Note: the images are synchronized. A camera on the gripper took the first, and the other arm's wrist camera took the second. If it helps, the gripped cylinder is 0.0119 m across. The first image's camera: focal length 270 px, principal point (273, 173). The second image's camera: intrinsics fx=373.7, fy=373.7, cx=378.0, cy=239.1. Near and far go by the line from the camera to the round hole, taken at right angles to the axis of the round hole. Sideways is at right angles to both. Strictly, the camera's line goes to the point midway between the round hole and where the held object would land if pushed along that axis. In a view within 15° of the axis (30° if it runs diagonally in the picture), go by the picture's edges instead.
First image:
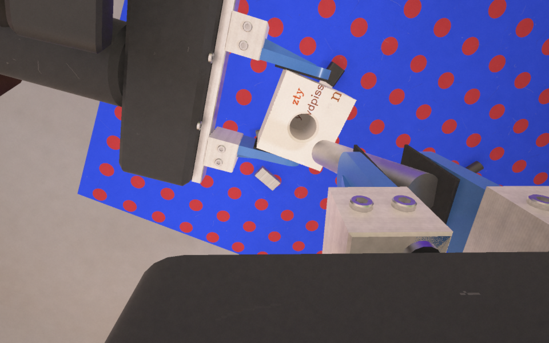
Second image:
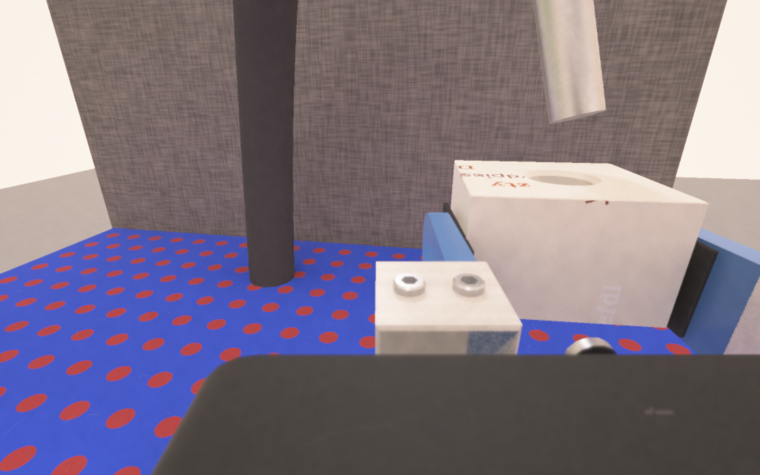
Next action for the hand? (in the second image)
Tilt the gripped cylinder's tail end 16.7° right and 7.4° closer to the camera, pivoting on its tip. Shift the gripped cylinder 0.9 mm left and 12.2 mm closer to the camera. Then push it straight in.
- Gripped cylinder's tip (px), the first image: (323, 152)
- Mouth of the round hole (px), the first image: (303, 127)
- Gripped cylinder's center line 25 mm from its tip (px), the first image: (353, 164)
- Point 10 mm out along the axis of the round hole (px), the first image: (305, 133)
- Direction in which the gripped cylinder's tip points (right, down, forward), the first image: [-0.30, -0.27, 0.92]
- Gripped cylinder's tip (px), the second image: (576, 117)
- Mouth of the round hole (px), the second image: (560, 177)
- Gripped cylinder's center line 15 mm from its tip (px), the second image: (568, 51)
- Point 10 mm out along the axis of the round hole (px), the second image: (569, 130)
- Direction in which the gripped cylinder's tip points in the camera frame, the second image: [0.20, 0.97, 0.14]
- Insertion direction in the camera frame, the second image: [0.00, 0.93, 0.37]
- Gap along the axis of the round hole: 12.0 mm
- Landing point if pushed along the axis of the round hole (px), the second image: (566, 167)
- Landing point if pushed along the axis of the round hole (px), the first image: (318, 144)
